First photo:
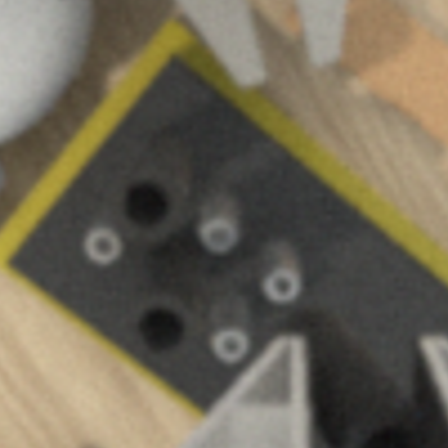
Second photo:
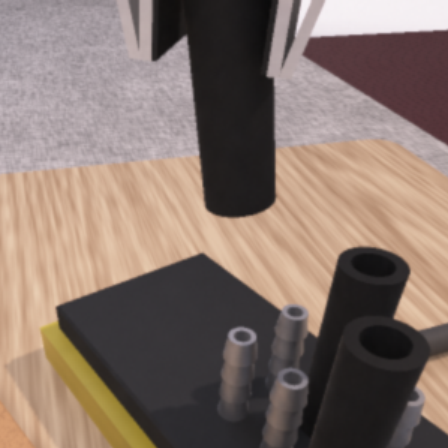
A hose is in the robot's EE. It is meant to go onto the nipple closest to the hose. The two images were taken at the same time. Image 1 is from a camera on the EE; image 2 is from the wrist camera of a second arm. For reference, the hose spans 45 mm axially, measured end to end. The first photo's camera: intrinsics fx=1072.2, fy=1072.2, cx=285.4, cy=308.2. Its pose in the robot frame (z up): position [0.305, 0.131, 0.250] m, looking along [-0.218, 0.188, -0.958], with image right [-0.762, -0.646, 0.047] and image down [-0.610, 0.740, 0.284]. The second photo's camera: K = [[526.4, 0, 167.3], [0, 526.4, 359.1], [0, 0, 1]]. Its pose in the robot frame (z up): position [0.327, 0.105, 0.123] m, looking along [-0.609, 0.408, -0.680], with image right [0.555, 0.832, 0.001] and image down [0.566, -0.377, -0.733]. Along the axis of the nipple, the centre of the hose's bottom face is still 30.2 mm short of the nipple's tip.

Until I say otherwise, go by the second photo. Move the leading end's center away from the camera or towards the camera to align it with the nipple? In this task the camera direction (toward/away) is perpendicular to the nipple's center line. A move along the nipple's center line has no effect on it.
Towards
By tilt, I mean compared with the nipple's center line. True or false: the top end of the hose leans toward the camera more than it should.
False
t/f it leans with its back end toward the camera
false
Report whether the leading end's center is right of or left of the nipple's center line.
Left
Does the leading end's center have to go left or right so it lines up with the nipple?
Right
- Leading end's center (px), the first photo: [312, 342]
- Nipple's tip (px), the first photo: [282, 286]
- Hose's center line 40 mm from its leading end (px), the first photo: [378, 437]
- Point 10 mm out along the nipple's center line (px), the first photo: [284, 300]
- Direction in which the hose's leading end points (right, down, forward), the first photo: [-0.20, -0.29, 0.94]
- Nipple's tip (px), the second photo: [242, 336]
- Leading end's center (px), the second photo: [239, 202]
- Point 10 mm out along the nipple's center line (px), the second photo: [247, 299]
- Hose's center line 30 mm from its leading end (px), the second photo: [228, 11]
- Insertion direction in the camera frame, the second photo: [0.00, 0.73, 0.68]
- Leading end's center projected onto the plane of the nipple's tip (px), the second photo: [227, 328]
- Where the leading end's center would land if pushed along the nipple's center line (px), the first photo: [301, 294]
